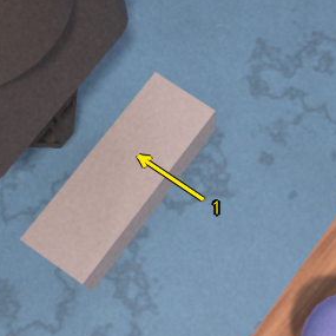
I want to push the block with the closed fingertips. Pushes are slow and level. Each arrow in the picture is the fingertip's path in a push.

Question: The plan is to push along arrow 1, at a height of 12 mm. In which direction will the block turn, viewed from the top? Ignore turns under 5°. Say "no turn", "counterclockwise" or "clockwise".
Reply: counterclockwise
